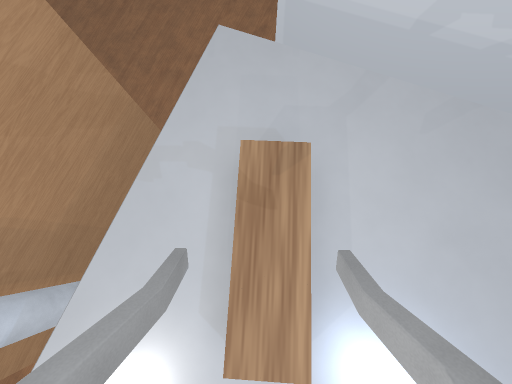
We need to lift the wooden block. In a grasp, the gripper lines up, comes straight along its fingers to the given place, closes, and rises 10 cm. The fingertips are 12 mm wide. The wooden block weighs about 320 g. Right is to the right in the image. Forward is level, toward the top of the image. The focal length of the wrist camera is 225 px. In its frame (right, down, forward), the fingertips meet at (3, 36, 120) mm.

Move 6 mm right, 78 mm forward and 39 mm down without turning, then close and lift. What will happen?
The fingers miss it, and close on air.

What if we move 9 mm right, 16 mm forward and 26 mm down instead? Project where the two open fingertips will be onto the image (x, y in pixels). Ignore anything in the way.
(215, 231) and (336, 232)

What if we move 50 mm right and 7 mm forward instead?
(281, 245) and (431, 247)
